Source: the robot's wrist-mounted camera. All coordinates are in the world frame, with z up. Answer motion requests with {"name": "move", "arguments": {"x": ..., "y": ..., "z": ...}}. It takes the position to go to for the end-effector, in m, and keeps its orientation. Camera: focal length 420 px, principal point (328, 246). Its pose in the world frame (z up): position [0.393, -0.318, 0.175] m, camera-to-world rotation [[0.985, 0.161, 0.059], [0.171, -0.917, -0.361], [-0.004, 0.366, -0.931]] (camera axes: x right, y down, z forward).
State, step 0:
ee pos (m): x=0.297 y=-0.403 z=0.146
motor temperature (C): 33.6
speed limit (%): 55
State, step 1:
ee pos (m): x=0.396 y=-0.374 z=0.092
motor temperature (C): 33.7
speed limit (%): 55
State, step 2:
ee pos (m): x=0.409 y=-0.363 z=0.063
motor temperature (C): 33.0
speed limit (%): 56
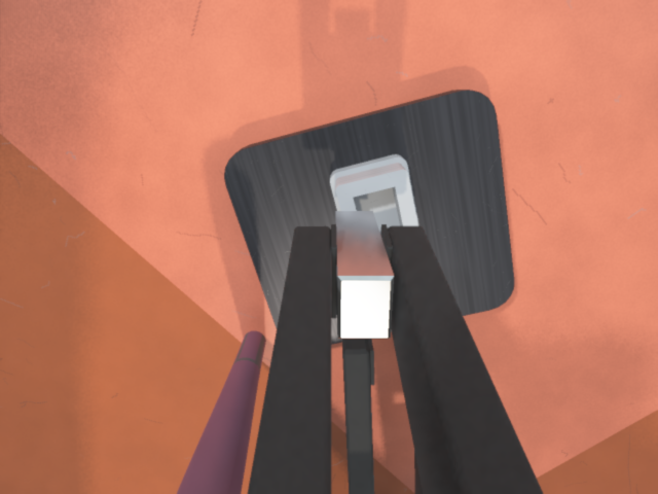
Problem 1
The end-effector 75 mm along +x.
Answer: {"name": "move", "arguments": {"x": 0.484, "y": -0.363, "z": 0.063}}
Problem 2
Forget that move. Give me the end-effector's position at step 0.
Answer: x=0.297 y=-0.403 z=0.146
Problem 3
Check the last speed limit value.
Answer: 56%
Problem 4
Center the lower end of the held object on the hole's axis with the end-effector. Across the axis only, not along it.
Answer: {"name": "move", "arguments": {"x": 0.418, "y": -0.358, "z": 0.063}}
